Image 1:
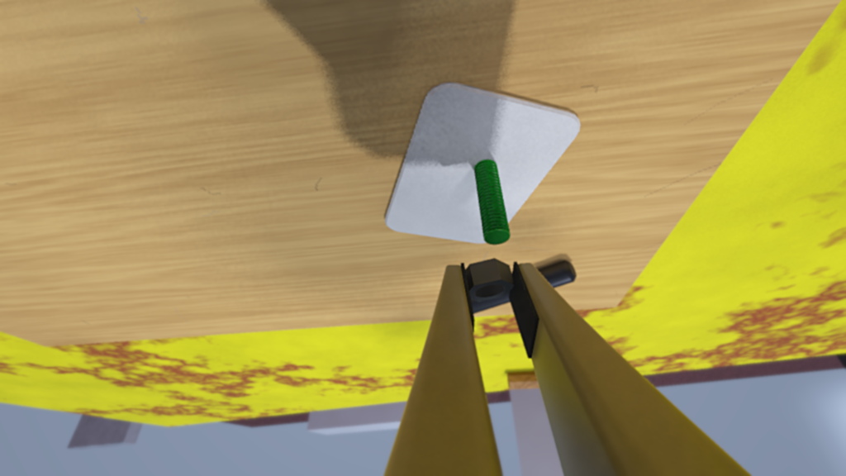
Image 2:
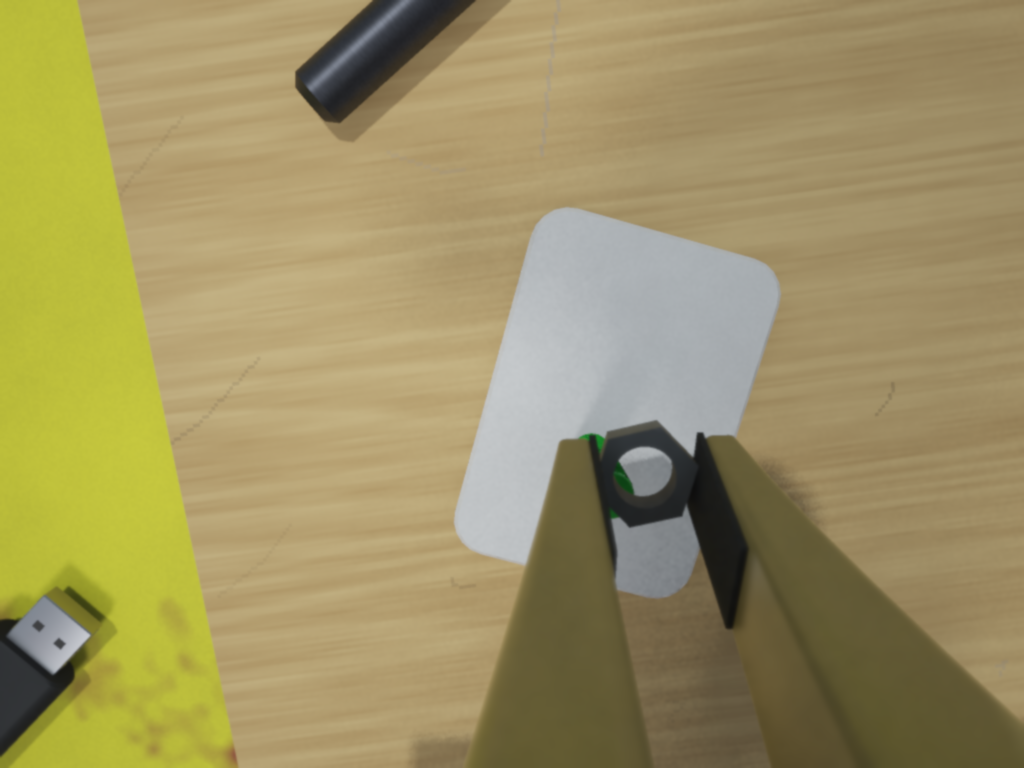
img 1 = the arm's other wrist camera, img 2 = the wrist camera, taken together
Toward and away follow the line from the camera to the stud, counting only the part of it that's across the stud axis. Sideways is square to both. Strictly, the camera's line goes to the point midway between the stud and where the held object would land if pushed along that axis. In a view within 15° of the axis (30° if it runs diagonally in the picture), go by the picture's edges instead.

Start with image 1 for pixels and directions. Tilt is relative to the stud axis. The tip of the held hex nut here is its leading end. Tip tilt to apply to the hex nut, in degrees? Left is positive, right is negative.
-6°

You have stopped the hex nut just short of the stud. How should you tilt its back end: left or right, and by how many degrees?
Left, 6°

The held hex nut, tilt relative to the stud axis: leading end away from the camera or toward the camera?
Toward

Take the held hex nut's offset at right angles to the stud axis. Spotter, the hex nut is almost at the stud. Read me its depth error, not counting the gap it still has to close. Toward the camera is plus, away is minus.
-5.4 mm

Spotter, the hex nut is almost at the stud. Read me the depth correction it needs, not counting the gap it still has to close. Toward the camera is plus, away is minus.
+5.4 mm

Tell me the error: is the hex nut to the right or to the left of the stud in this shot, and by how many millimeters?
To the left, 5.0 millimeters

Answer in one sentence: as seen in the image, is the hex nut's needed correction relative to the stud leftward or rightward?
Its needed correction is rightward.
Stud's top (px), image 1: [497, 238]
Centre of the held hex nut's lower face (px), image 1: [484, 270]
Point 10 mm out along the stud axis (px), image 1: [501, 268]
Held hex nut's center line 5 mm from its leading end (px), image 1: [488, 285]
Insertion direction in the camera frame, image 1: [-0.02, -0.82, 0.57]
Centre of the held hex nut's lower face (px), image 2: [642, 467]
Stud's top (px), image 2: [610, 496]
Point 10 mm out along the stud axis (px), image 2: [619, 516]
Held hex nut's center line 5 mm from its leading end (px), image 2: [644, 474]
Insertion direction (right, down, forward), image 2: [-0.01, -0.15, 0.99]
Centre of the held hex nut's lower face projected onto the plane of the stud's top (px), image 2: [634, 455]
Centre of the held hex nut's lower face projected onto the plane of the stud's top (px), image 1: [481, 250]
